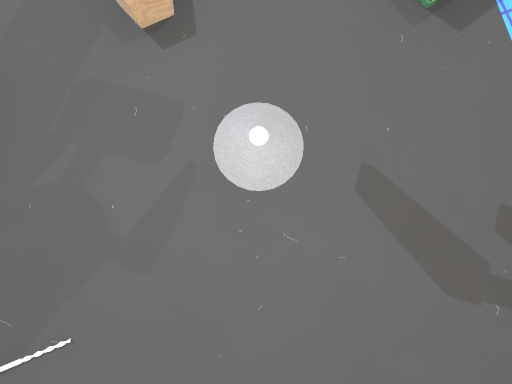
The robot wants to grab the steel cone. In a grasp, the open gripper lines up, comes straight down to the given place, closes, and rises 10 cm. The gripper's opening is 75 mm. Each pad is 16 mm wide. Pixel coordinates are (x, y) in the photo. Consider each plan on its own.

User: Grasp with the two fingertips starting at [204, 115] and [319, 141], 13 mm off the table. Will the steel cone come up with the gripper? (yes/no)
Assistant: no

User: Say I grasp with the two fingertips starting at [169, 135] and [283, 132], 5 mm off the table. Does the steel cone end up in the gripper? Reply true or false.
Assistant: false

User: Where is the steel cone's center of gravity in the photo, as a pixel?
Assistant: [258, 143]
